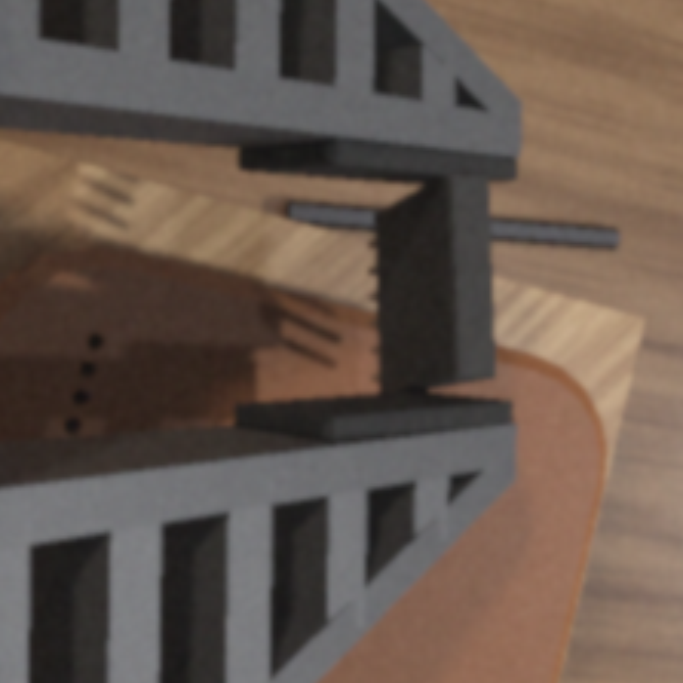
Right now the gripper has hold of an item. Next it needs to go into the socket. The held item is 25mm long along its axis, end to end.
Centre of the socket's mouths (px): [76, 411]
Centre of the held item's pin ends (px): [373, 310]
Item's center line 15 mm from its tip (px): [429, 290]
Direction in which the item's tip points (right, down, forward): [-0.42, 0.14, 0.90]
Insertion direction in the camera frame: [-0.38, -0.01, 0.92]
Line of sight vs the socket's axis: 7°
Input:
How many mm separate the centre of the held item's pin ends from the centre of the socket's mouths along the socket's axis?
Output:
Can't tell exactly from nearly end-on: probably 0 to 12 mm. A look from the side would settle it.
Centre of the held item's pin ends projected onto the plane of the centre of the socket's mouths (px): [367, 309]
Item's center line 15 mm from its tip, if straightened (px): [422, 317]
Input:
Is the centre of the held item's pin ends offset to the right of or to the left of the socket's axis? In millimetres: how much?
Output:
Right, 26.6 mm
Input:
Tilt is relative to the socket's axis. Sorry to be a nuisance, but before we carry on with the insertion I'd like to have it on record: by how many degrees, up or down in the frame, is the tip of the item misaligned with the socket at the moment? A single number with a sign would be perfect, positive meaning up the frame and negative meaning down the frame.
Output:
-9°
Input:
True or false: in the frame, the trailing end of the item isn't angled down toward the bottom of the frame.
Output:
True
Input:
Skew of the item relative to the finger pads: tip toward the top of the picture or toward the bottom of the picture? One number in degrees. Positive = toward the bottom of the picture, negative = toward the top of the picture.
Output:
9
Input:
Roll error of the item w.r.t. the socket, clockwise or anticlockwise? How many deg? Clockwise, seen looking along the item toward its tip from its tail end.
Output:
Anticlockwise, 14°
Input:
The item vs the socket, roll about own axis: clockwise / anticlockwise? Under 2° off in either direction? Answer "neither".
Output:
Anticlockwise
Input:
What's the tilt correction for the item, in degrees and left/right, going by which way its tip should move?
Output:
3° right
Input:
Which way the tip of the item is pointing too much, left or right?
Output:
It points too much to the left.
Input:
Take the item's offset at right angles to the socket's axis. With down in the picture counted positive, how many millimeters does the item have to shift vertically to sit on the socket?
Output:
8.6 mm
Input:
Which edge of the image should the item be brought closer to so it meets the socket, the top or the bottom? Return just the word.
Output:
bottom
